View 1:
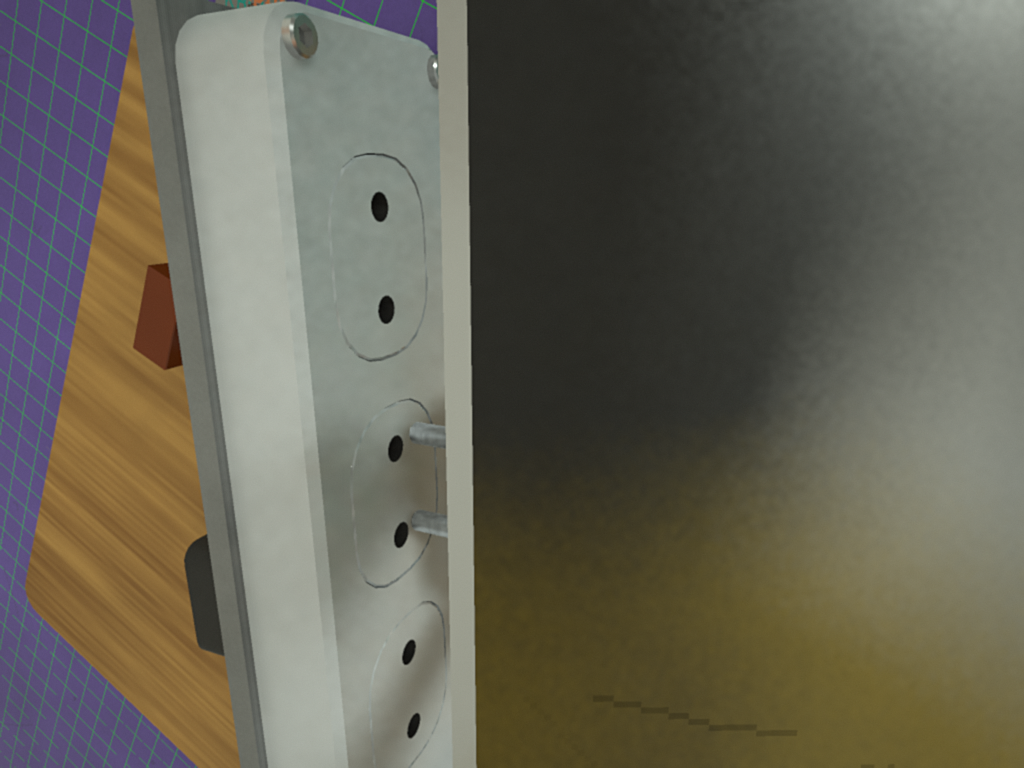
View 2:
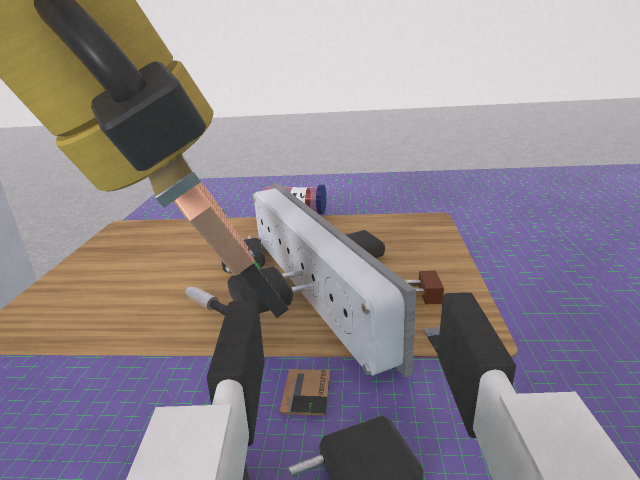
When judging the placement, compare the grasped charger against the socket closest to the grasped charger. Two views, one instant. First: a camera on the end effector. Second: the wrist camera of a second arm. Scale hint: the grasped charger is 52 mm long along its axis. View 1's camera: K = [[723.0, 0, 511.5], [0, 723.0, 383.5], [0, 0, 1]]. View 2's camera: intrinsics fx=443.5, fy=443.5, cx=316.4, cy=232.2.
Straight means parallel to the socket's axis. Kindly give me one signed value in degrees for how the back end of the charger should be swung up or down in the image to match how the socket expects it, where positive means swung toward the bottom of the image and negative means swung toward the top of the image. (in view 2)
+2°

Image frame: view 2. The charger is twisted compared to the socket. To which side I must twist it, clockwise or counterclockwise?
Counterclockwise

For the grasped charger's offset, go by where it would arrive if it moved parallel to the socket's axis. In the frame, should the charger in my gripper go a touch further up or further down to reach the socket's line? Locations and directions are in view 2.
up

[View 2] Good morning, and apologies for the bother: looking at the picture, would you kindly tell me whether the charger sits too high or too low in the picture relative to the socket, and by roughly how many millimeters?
Too low, by 4 mm
